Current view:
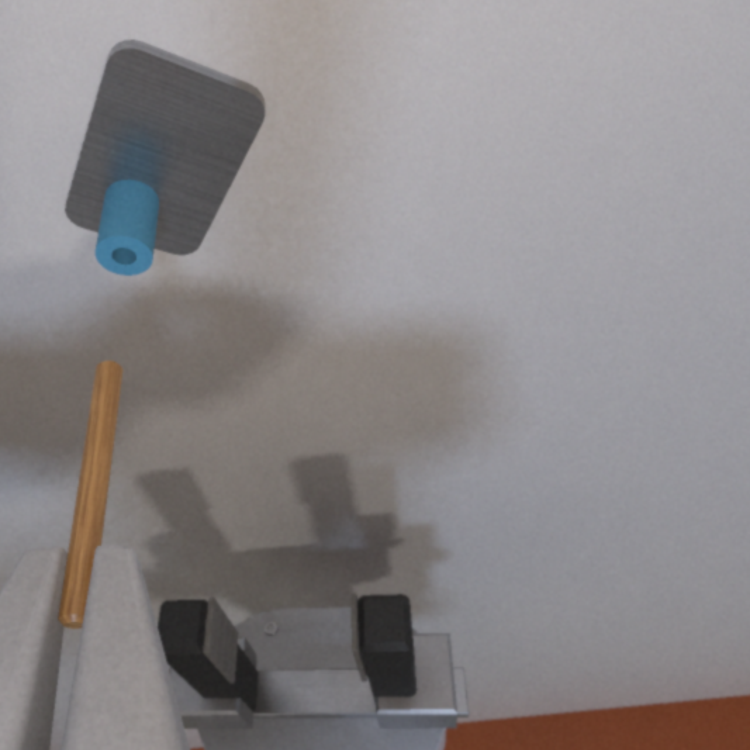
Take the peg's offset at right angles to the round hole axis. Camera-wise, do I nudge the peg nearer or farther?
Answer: farther
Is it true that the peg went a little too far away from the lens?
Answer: No
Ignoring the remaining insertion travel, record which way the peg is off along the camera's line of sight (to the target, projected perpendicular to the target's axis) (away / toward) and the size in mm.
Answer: Toward, 1 mm
